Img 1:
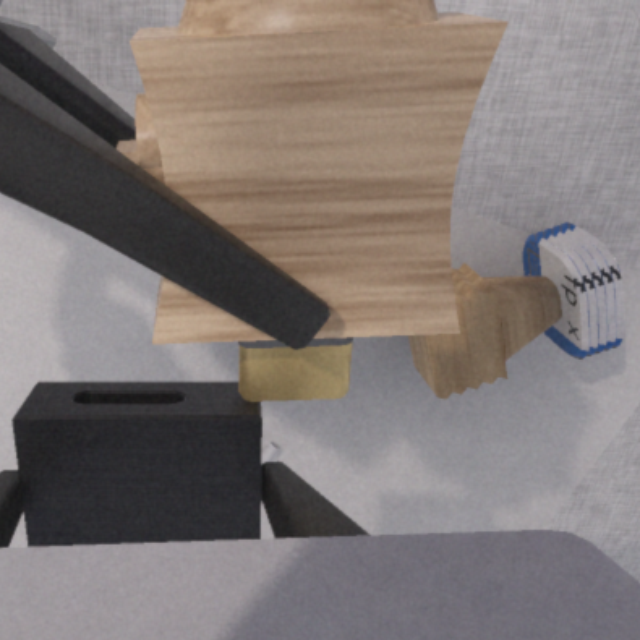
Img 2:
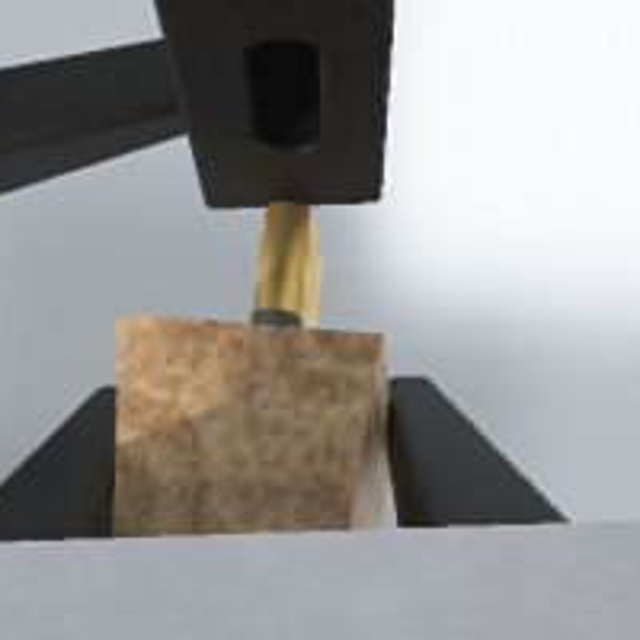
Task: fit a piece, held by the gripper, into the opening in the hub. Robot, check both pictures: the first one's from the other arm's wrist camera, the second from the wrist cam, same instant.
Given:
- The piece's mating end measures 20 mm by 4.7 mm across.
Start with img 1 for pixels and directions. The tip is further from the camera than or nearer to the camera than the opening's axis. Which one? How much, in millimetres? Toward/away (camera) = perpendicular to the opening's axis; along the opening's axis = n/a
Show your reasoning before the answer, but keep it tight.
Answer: Img 1: tip at [293, 394], opening at [128, 397]
Img 2: tip at [295, 236], opening at [285, 101]
Let g be the gap along the axis, d the offset away from img 1's camera, and s the offset to the right in img 1
s ≈ 30.6 mm
In img 1 it looks -1.4 mm out along the axis: 0.92 g + 0.38 d - 0.05 s = -1.4
In img 2 it looks 0.6 mm across the axis (right is positive): 1.0 d + 0.07 s = 0.6
Solving: g = 0.8 mm, d = -1.5 mm
Answer: 1.5 mm nearer

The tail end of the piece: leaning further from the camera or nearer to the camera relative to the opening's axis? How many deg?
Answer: 8° nearer

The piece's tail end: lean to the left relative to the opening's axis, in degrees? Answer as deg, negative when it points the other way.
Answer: 1

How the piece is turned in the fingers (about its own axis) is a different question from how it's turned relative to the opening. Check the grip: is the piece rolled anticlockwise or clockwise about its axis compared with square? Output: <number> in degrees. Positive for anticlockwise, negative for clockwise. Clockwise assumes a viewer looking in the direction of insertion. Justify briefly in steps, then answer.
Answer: Across its tip, its midline runs from [242, 395] to [344, 392]
Square in the fingers, that would run from [242, 394] to [345, 394]
So it's rolled about 4° anticlockwise
Answer: 4

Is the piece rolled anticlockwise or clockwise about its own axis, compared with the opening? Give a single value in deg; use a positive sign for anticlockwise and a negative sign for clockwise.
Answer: 3
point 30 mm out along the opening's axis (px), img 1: [118, 236]
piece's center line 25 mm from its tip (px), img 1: [298, 264]
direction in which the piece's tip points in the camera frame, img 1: [0.05, 0.87, 0.50]
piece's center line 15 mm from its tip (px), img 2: [278, 379]
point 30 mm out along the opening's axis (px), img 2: [296, 467]
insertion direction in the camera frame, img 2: [-0.03, -0.95, 0.32]
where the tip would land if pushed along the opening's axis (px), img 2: [294, 230]
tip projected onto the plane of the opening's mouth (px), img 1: [293, 397]

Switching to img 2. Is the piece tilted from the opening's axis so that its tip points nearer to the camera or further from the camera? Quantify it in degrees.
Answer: 0°

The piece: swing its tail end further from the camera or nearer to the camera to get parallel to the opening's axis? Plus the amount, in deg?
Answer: 0°

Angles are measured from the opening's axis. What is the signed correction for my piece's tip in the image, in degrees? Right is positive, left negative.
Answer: -8°

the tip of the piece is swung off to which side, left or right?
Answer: right
